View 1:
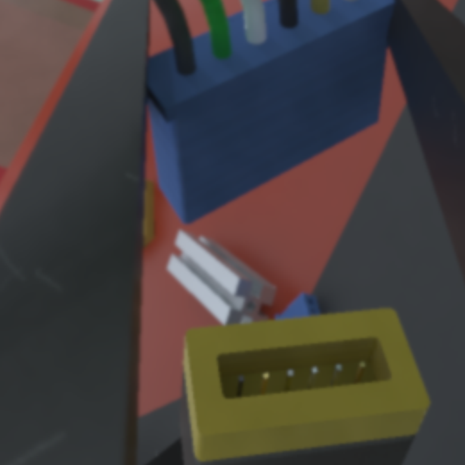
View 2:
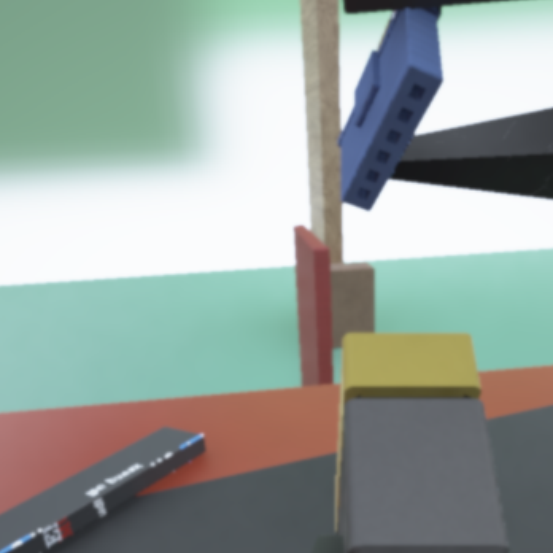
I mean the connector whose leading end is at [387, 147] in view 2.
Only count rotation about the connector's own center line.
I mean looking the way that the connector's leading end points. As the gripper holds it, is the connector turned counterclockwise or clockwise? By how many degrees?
counterclockwise, 28°
